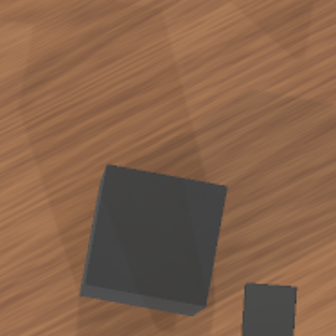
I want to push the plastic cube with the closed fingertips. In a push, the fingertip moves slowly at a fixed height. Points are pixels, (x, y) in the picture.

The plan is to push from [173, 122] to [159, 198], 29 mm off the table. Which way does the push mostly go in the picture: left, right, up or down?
down

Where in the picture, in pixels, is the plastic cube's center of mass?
[151, 242]

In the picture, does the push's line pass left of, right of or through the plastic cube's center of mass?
Through it

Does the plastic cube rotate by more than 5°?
No.
